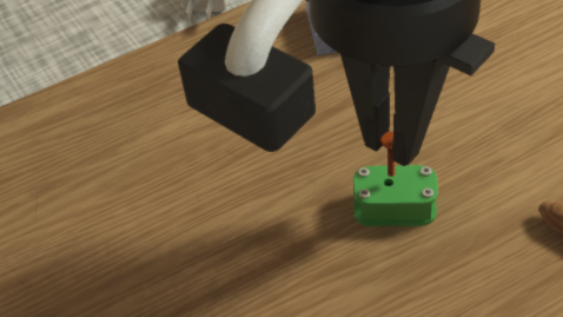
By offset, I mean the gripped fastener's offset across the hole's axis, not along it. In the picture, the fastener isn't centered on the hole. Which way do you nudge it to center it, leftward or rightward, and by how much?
Leftward, 1.3 mm
